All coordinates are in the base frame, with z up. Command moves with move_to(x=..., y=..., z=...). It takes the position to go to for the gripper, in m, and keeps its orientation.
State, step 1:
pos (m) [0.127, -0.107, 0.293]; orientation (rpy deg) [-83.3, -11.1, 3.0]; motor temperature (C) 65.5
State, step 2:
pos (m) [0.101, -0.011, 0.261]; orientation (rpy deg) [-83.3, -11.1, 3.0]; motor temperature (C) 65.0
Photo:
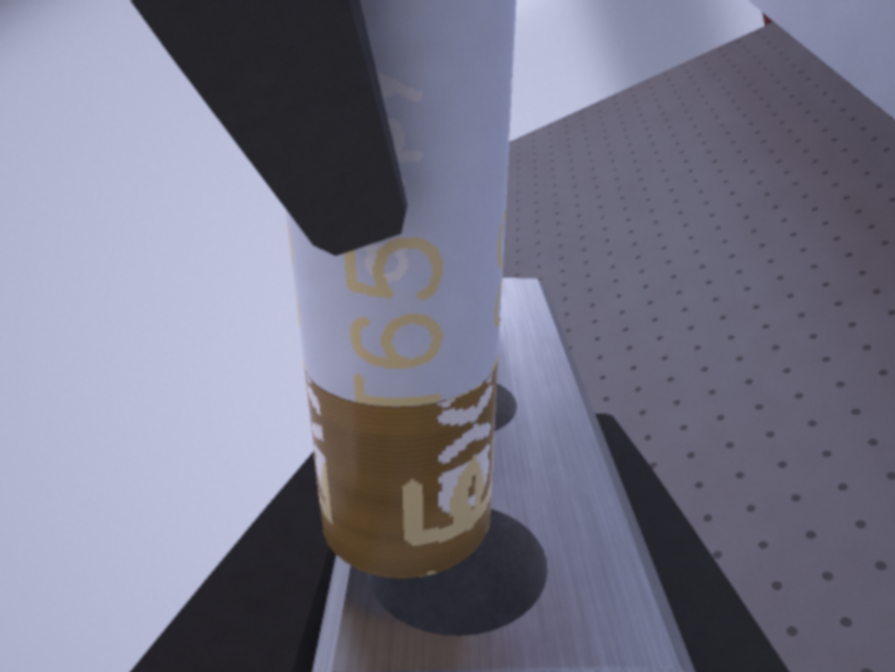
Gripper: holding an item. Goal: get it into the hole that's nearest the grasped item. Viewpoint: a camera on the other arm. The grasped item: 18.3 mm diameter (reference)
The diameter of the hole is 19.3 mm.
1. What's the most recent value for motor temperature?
65.0 C
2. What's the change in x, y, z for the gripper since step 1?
[-0.026, 0.096, -0.032]
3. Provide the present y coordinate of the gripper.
-0.011 m
